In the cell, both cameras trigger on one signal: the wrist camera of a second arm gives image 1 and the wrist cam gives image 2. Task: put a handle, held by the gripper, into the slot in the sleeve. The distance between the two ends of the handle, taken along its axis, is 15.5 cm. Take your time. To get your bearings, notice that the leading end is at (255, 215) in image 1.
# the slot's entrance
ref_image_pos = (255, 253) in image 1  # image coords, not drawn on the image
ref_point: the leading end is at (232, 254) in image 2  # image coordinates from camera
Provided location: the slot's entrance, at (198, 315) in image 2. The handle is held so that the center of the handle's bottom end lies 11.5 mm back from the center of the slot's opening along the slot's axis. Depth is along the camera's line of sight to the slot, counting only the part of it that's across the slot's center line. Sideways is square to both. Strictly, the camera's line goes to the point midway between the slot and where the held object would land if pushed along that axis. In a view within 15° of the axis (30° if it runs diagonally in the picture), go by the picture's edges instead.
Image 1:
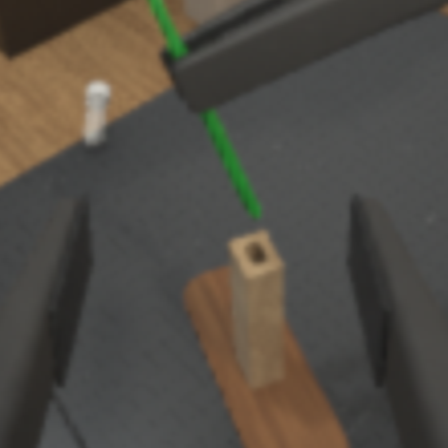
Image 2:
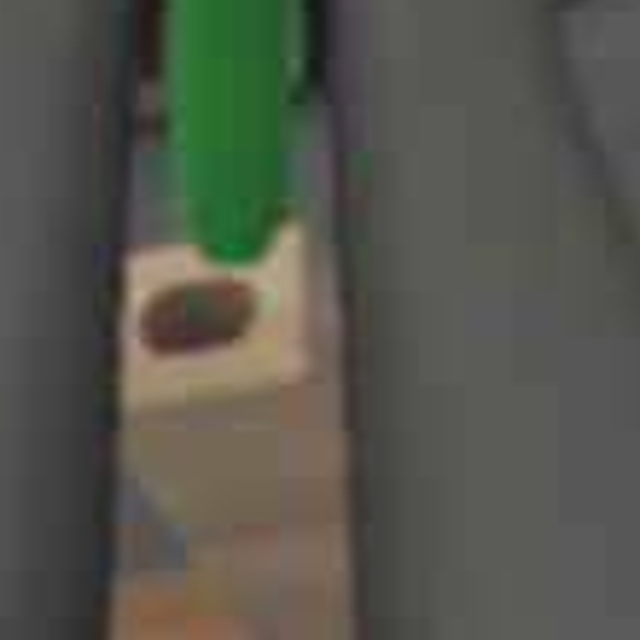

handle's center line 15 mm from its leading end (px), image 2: (232, 97)
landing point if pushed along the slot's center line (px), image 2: (278, 334)

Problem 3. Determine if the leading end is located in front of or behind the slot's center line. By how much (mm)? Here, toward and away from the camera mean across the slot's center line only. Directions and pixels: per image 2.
in front, 5.4 mm
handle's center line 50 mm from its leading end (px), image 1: (197, 92)
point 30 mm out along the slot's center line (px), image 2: (66, 98)

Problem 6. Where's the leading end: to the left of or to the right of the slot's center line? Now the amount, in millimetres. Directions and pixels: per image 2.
right, 4.5 mm

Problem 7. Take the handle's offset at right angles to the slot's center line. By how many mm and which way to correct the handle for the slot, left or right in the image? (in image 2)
4.5 mm left

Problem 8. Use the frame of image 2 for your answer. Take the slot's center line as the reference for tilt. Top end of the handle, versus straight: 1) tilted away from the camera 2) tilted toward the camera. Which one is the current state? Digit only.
1
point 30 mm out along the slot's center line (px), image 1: (253, 193)

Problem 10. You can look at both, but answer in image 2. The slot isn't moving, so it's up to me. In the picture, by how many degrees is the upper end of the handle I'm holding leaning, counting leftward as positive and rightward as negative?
-22°

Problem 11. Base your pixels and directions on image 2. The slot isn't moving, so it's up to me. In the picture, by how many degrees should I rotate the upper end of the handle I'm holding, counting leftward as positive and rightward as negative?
22°
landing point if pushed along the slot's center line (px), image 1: (256, 237)
